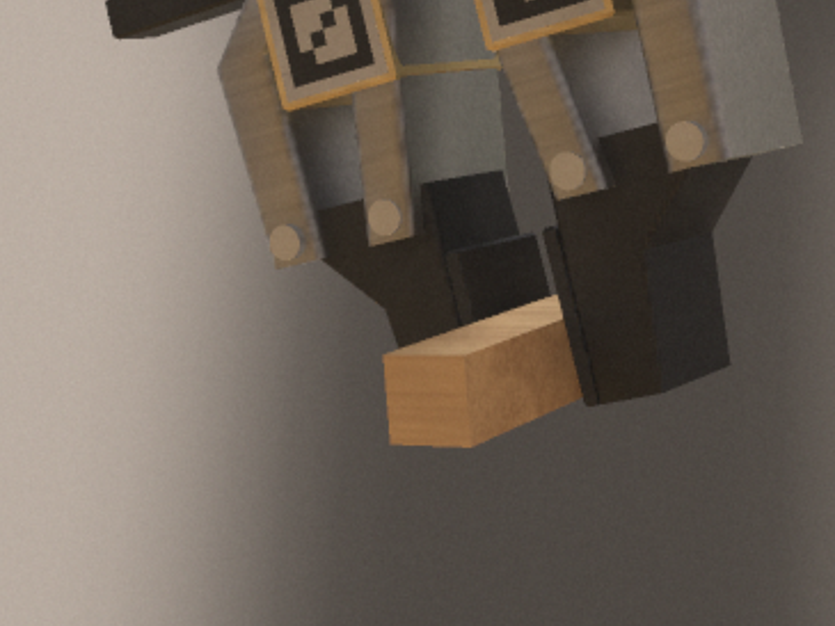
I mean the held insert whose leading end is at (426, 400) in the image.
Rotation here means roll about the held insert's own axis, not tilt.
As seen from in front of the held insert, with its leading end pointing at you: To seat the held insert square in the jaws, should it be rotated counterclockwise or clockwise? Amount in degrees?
Counterclockwise, 11°

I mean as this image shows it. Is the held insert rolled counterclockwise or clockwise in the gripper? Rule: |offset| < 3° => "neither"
Clockwise

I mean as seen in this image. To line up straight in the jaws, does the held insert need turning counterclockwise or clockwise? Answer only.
Counterclockwise
